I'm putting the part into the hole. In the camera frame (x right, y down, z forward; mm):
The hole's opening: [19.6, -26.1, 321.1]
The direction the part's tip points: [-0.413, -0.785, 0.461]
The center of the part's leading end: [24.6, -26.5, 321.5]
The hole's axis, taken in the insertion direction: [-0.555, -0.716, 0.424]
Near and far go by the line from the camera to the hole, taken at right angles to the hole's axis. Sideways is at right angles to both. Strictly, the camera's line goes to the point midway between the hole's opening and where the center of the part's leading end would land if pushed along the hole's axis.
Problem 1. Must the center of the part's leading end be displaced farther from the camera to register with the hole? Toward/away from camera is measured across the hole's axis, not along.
no
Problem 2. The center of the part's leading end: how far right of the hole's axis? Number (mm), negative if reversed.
+4
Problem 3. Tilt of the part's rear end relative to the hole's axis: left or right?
left
